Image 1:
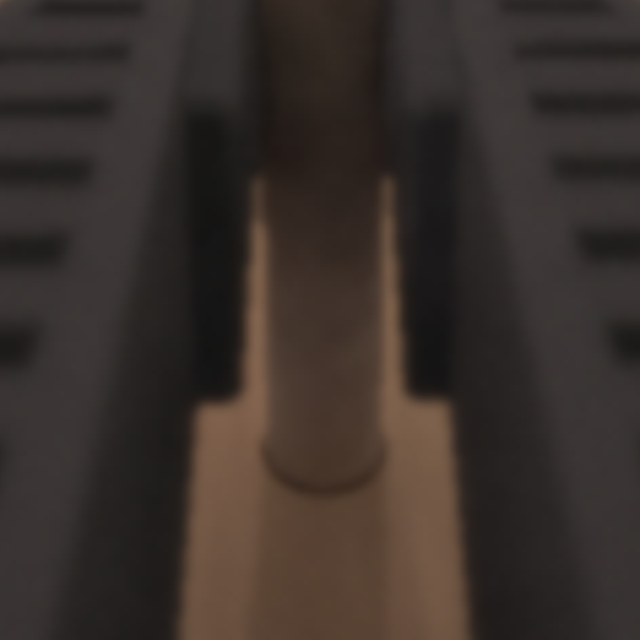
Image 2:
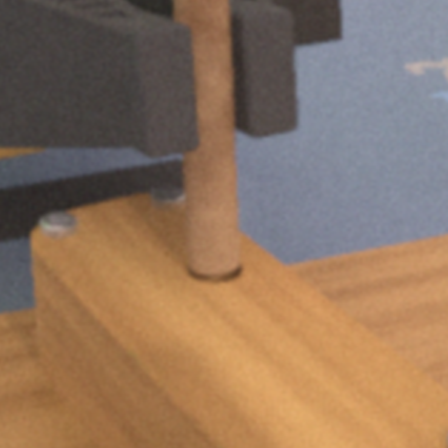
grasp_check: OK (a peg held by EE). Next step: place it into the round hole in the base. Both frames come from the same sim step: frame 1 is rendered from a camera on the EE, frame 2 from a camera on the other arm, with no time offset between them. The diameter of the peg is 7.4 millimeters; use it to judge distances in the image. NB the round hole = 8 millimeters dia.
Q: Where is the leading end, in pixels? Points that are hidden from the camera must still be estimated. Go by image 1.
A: (324, 441)

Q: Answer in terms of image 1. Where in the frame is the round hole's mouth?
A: (324, 447)

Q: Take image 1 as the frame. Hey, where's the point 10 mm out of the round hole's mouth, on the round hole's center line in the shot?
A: (323, 299)

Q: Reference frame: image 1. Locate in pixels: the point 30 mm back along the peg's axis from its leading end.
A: (322, 13)

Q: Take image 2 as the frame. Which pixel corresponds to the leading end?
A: (214, 266)

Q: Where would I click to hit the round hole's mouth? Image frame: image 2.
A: (214, 269)

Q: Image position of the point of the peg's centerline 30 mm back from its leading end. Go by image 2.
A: (204, 63)

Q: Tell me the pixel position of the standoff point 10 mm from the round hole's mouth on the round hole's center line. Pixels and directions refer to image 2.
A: (215, 207)

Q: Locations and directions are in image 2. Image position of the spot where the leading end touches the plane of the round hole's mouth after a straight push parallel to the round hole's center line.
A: (214, 269)

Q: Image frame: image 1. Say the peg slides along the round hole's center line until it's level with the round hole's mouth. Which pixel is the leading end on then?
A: (324, 448)

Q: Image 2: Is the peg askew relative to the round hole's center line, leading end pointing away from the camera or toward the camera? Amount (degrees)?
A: toward, 6.0 deg

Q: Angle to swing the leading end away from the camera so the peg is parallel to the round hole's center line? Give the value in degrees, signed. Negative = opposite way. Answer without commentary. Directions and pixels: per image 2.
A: 6.0

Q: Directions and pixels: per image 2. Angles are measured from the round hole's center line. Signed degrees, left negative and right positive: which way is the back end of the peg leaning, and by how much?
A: -2.8°

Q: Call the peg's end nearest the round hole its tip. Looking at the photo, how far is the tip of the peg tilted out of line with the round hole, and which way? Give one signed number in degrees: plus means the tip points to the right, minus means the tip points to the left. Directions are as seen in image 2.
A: 2.8°

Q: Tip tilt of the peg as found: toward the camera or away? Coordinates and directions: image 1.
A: As found, the tip is tilted 6.6° away from the camera.

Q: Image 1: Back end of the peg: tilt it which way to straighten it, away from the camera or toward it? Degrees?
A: Away from the camera, 6.6°
